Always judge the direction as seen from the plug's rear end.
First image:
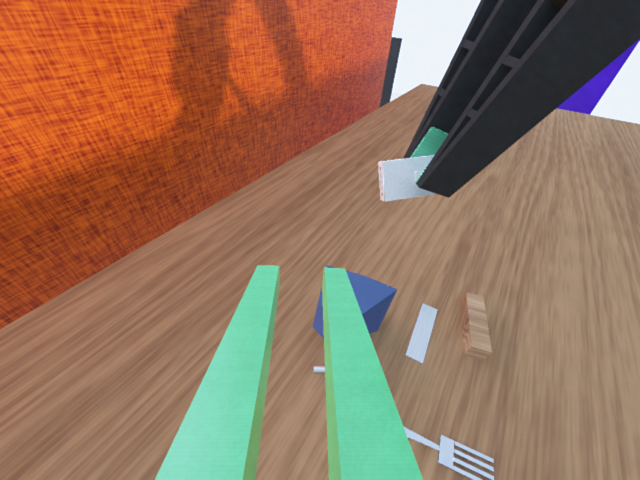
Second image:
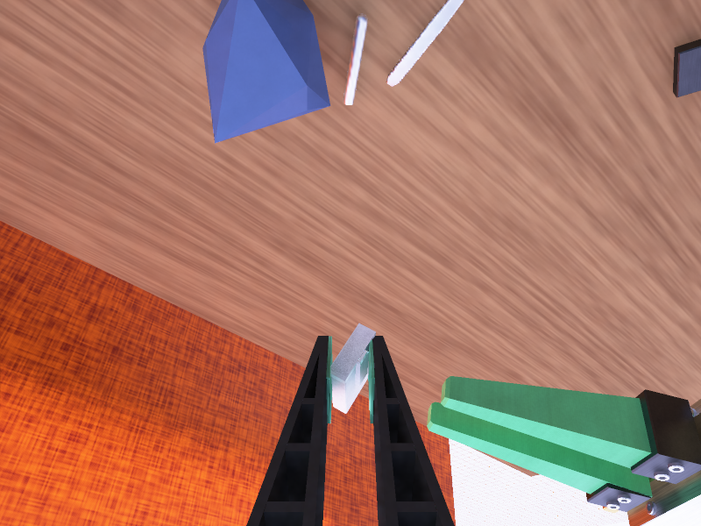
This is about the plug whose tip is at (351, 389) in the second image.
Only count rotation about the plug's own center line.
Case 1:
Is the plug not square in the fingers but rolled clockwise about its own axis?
Yes
